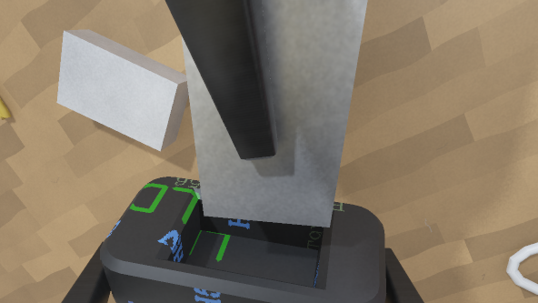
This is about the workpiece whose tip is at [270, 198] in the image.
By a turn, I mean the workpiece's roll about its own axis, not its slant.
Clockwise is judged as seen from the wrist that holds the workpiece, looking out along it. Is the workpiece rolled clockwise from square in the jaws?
no
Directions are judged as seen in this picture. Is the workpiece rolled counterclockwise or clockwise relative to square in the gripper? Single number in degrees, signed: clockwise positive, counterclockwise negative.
-3
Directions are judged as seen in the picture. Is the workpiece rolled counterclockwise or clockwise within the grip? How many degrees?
counterclockwise, 3°
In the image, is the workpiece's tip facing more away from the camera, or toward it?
away
